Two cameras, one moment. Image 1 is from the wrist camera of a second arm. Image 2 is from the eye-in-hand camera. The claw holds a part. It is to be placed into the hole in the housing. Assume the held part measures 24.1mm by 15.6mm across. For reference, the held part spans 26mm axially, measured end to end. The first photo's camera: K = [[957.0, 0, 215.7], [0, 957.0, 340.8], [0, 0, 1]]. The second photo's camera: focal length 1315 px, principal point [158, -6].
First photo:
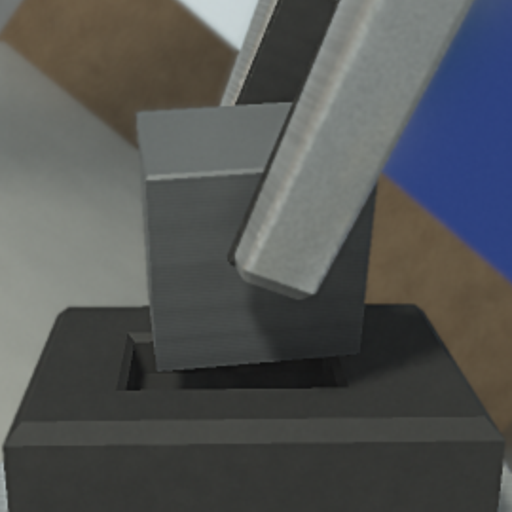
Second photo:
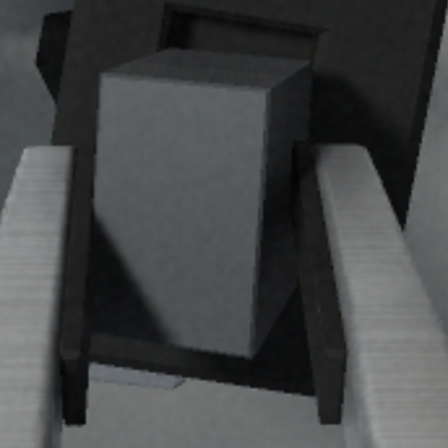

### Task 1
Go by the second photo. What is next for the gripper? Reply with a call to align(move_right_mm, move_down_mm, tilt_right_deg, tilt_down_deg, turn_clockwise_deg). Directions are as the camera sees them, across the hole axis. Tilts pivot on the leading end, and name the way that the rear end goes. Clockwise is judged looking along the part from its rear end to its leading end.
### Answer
align(-0.5, -2.4, 17, 3, 6)
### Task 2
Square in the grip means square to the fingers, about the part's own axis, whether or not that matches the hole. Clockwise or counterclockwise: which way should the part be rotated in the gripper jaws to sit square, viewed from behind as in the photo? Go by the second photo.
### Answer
Counterclockwise
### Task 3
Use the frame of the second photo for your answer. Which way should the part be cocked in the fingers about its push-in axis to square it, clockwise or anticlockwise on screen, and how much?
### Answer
anticlockwise, 4°
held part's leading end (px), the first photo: [249, 324]
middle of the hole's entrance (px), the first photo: [230, 358]
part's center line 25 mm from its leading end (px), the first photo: [252, 140]
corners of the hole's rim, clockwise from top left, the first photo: [134, 335], [323, 333], [339, 384], [124, 387]
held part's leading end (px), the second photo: [234, 164]
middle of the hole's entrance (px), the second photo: [226, 134]
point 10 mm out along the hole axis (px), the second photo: [234, 154]
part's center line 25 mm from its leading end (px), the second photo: [177, 213]
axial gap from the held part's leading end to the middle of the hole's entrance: 4.1 mm
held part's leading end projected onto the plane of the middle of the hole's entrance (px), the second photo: [231, 156]
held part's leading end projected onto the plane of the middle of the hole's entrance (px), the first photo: [248, 355]
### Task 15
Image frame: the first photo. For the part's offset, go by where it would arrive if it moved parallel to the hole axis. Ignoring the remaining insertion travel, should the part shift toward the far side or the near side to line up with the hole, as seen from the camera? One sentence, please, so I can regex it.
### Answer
It should shift toward the near side.
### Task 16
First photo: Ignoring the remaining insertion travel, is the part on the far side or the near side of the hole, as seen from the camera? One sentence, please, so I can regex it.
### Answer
It is on the far side.
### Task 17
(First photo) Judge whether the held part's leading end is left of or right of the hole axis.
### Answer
right
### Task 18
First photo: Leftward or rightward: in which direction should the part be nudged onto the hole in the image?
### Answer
Leftward
